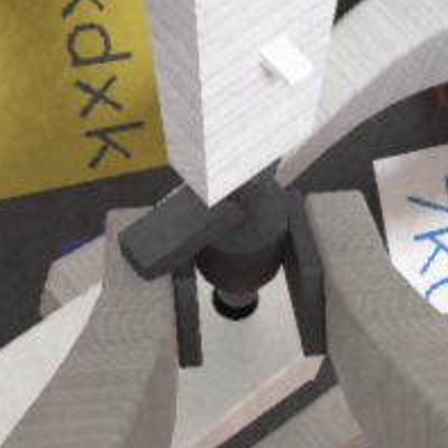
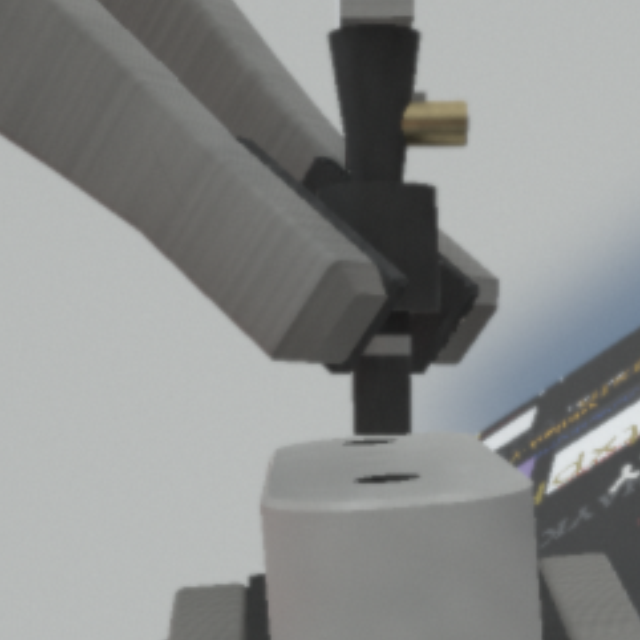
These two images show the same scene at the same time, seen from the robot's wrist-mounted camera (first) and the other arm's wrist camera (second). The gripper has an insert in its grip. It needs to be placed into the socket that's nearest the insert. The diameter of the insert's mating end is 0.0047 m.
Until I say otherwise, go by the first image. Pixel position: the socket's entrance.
(235, 298)

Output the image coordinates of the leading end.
(237, 287)

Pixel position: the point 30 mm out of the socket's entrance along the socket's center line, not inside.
(263, 175)

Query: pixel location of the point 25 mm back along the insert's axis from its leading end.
(240, 182)

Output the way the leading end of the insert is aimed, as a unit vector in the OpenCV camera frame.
[-0.04, 0.52, 0.86]

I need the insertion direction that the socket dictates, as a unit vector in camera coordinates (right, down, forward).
[-0.12, 0.51, 0.85]

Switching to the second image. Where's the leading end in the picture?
(382, 434)

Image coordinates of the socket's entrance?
(387, 478)

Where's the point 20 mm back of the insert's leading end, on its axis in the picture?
(377, 183)

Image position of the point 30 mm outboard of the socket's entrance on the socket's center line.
(360, 98)

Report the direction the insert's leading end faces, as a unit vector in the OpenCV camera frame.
[0.02, 1.00, 0.01]

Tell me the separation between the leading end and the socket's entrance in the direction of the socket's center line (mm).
3.5 mm

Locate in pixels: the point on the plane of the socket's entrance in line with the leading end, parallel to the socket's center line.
(385, 478)

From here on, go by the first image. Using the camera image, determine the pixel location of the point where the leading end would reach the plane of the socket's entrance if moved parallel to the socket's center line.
(235, 299)
